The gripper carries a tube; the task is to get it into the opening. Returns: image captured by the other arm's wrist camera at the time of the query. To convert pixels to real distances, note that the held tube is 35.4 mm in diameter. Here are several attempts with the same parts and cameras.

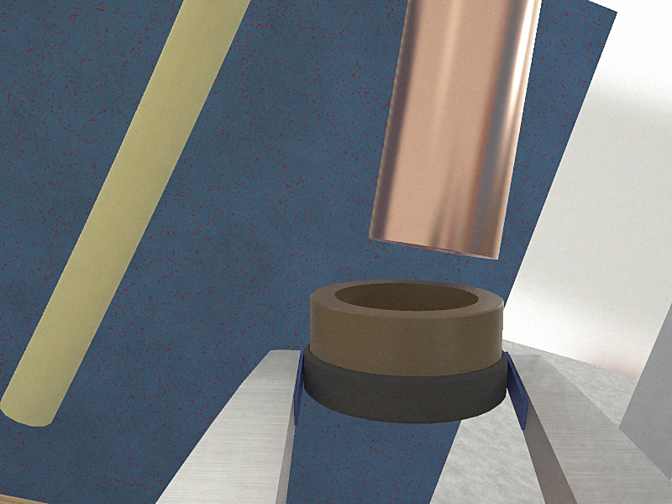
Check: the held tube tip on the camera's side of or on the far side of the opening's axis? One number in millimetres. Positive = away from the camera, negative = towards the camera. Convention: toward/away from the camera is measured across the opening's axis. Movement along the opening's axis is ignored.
18

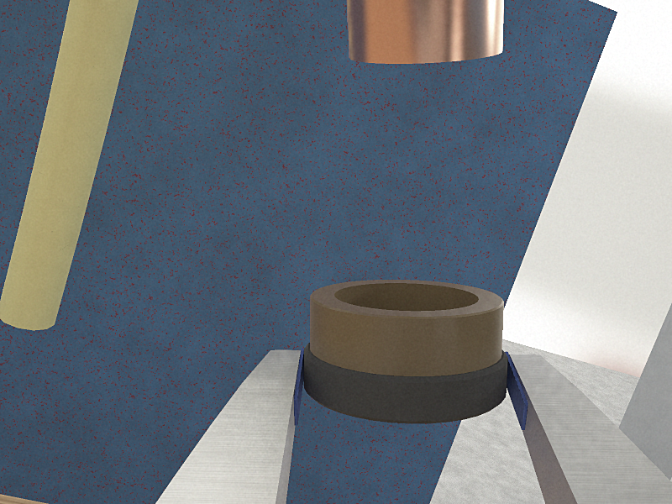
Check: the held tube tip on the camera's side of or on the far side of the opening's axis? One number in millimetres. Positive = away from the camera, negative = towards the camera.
-4

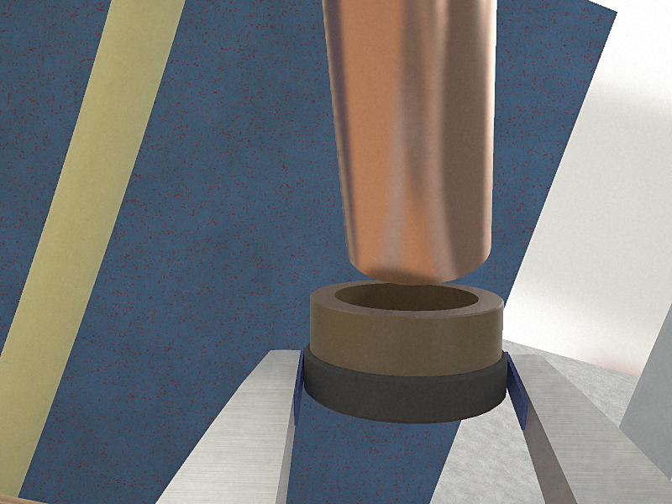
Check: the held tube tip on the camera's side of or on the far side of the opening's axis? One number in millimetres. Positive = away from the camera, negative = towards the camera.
0

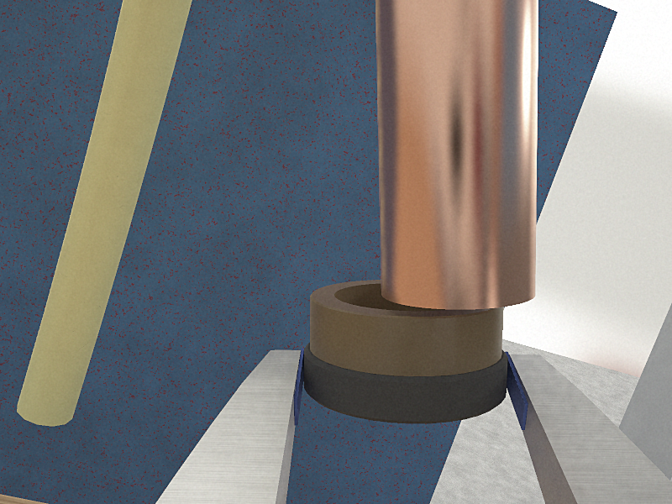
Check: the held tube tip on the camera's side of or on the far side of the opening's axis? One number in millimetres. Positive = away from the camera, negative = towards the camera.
-10

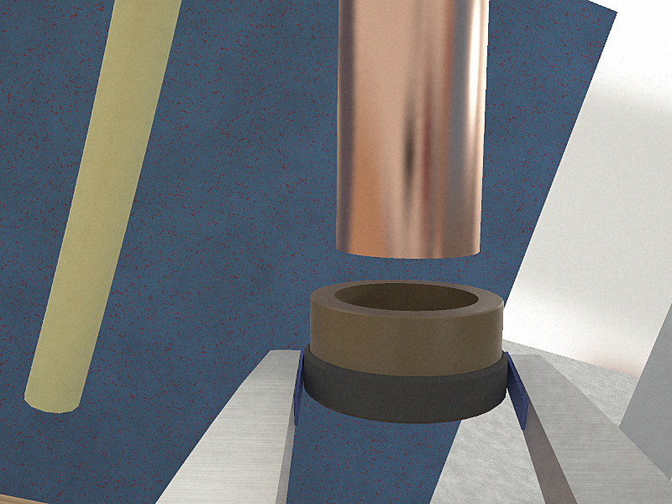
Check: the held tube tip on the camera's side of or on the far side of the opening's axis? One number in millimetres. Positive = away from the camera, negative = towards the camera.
0

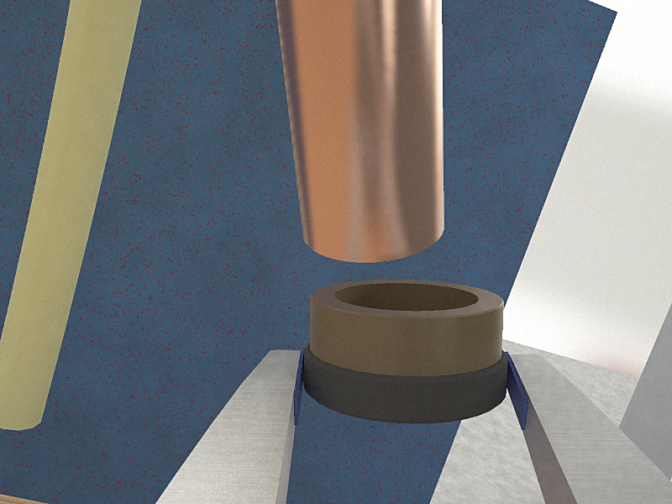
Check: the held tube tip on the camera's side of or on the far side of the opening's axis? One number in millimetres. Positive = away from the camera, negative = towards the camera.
2

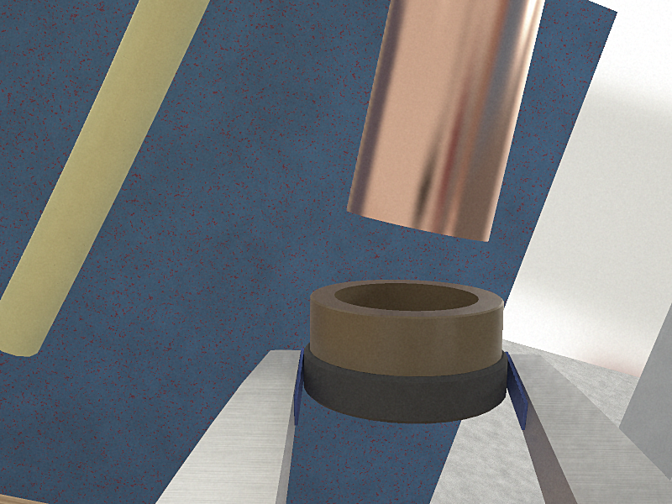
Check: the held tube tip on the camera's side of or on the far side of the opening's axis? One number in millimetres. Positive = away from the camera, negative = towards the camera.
-1

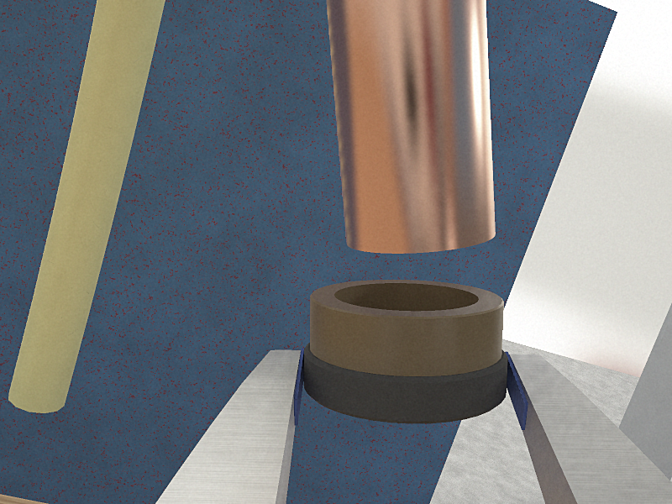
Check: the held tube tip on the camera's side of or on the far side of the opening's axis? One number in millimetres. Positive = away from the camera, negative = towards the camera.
-5
